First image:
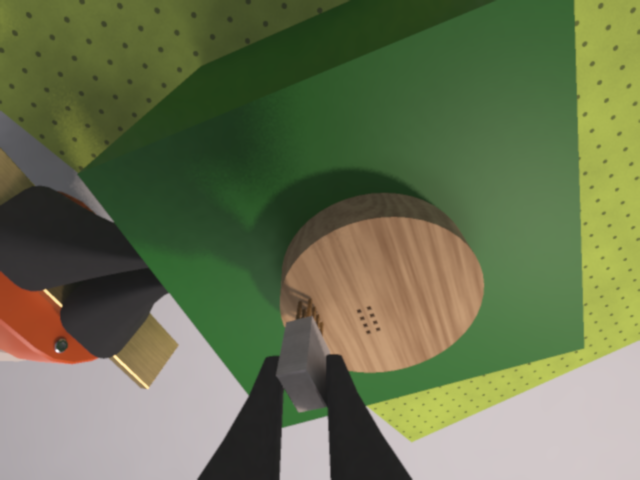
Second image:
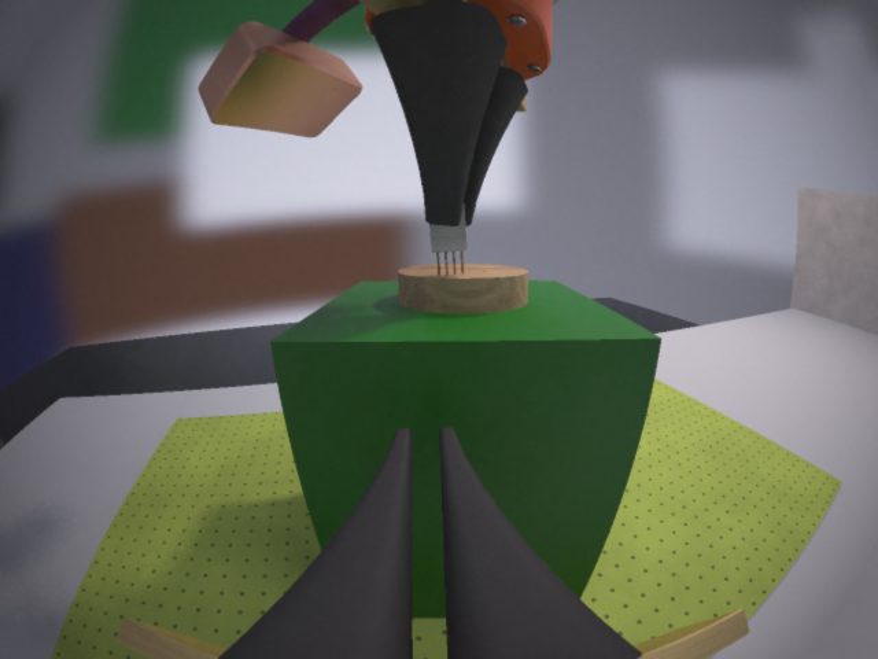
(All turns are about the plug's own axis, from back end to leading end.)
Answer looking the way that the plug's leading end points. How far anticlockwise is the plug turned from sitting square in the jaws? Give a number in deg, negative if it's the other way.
20
